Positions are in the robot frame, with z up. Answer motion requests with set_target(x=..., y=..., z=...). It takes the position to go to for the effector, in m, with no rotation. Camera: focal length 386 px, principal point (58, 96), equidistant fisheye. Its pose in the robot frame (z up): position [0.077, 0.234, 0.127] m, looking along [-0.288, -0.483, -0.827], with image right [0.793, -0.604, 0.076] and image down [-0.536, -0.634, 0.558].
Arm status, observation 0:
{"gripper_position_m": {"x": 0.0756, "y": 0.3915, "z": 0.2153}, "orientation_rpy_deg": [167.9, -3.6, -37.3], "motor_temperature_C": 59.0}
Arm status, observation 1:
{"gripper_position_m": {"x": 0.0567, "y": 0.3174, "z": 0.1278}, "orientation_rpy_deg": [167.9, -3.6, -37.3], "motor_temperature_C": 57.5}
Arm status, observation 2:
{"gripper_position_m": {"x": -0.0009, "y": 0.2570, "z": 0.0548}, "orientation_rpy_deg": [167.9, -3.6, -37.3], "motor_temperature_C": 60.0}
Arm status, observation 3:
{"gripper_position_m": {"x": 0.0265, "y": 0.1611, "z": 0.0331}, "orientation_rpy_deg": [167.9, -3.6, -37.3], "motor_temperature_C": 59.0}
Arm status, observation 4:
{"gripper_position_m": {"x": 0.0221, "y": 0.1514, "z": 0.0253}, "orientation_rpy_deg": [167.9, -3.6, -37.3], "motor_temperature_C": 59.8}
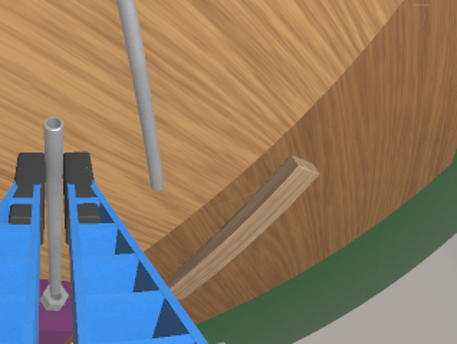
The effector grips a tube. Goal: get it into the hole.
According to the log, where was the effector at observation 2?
{"x": -0.0009, "y": 0.2570, "z": 0.0548}

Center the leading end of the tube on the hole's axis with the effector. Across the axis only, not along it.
set_target(x=0.0234, y=0.1496, z=0.0252)

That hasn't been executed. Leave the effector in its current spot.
set_target(x=0.0221, y=0.1514, z=0.0253)
